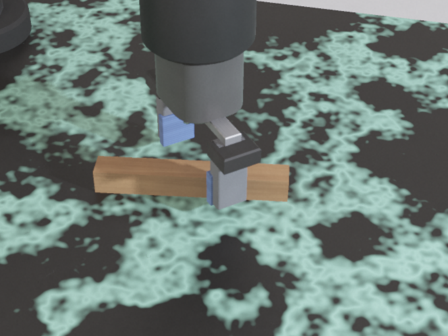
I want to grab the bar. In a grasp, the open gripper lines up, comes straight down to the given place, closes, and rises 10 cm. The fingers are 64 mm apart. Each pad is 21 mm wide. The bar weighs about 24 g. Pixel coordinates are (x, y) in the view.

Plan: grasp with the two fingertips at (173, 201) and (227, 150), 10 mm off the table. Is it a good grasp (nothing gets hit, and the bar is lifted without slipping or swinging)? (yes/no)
yes
